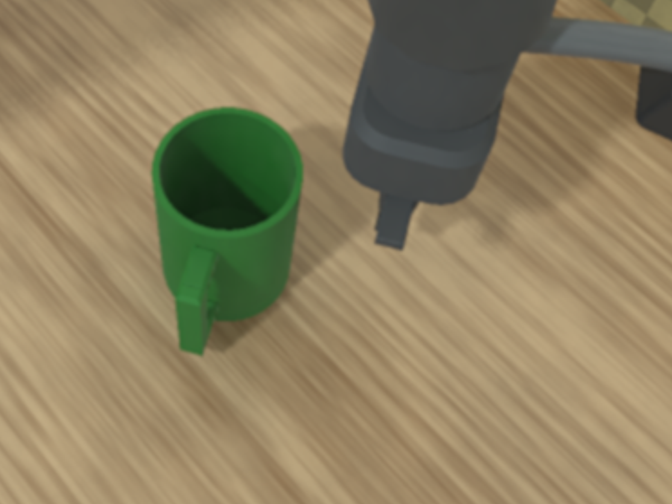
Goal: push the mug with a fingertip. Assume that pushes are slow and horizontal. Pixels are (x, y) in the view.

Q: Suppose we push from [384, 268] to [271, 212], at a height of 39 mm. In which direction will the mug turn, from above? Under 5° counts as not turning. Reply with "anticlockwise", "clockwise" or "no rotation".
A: anticlockwise
